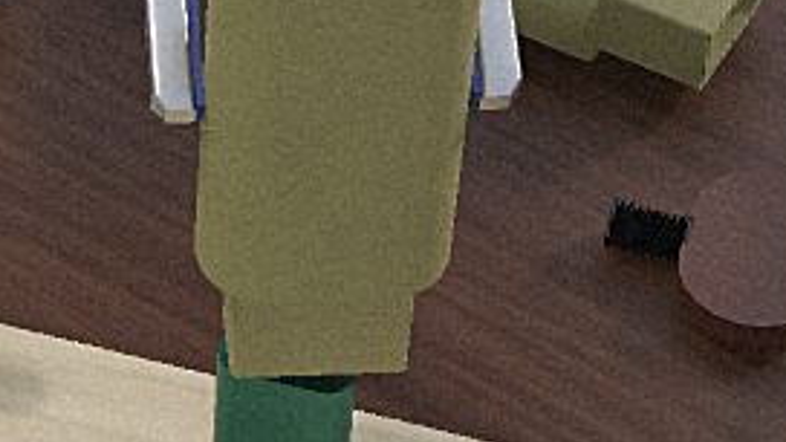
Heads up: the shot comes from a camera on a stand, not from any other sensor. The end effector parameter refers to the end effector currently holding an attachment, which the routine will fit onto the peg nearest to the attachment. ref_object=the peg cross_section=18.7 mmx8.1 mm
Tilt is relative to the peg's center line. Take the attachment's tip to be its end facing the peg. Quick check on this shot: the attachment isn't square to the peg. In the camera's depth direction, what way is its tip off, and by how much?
Toward the camera, 2°
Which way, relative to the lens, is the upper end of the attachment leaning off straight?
Away from the lens
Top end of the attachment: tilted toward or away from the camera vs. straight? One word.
away
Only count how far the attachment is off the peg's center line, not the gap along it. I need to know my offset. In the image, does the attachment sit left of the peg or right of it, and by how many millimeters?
Right of it, 3 mm
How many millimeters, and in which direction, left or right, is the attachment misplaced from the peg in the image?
3 mm, right
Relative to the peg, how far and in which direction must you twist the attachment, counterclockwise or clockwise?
Twist it 21° clockwise.
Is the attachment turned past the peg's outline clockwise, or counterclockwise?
counterclockwise
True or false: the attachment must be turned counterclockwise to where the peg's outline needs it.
False
